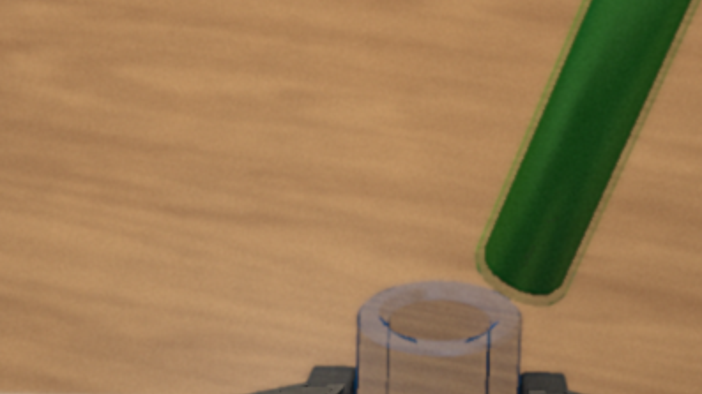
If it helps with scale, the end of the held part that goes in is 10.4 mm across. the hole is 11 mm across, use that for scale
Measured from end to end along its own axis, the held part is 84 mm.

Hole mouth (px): (439, 312)
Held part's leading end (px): (517, 278)
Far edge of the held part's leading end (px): (518, 257)
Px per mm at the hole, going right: 9.3
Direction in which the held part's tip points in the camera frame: [-0.37, 0.91, 0.20]
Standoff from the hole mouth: 5.1 mm
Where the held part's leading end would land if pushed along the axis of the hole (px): (515, 325)
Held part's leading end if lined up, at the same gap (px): (441, 266)
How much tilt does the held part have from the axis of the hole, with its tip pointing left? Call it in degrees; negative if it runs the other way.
+20
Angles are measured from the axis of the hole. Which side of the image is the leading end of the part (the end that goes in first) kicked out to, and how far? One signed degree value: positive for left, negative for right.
20°
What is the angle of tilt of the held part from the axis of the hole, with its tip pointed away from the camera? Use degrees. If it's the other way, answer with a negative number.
+7
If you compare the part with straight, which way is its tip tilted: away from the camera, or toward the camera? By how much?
Away from the camera, 7 degrees
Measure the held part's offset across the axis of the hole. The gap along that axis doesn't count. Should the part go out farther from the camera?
Yes
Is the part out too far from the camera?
No
